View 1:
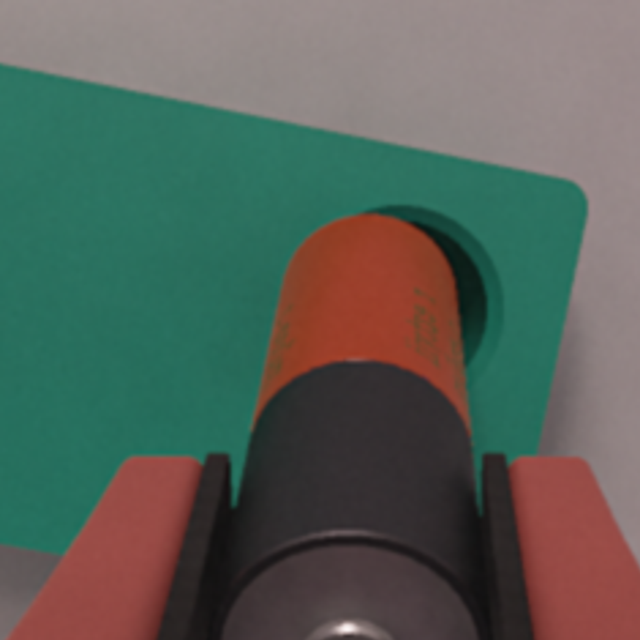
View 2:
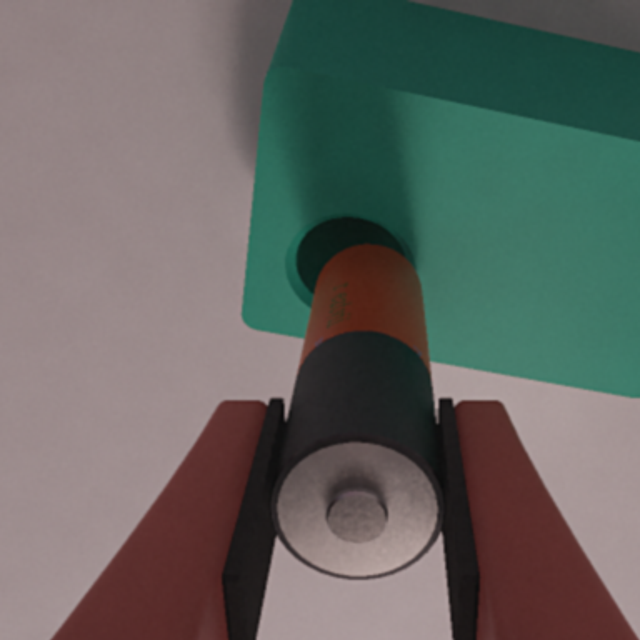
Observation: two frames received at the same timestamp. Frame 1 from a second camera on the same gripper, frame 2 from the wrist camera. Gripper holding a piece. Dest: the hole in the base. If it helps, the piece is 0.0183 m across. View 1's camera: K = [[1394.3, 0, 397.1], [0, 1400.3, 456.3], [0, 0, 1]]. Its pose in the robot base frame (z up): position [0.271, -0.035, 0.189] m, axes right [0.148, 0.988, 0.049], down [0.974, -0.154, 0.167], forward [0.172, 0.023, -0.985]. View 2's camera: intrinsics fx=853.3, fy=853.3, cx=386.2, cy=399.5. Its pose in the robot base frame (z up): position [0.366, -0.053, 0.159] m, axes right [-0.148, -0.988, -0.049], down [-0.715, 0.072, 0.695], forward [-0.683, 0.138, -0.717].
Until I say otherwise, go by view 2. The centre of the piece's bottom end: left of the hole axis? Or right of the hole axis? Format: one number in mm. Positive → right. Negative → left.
3.7

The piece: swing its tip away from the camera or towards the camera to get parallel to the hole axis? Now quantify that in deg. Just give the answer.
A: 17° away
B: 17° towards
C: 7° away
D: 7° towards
B

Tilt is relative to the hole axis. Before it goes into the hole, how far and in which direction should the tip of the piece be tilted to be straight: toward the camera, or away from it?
17° toward the camera

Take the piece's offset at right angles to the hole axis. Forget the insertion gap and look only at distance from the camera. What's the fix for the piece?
Move it toward the camera.

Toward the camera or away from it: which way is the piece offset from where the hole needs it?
Away
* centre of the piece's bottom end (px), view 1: (368,298)
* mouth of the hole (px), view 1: (400,311)
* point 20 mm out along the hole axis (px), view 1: (411,325)
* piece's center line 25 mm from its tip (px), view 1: (363,397)
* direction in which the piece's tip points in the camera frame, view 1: [0.00, -0.45, 0.89]
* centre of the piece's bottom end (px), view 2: (369,295)
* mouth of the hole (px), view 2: (350,270)
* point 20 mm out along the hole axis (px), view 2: (340,345)
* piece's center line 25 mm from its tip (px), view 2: (365,354)
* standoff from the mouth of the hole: 4.8 mm
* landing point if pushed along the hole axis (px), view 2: (370,279)
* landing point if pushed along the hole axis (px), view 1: (367,295)
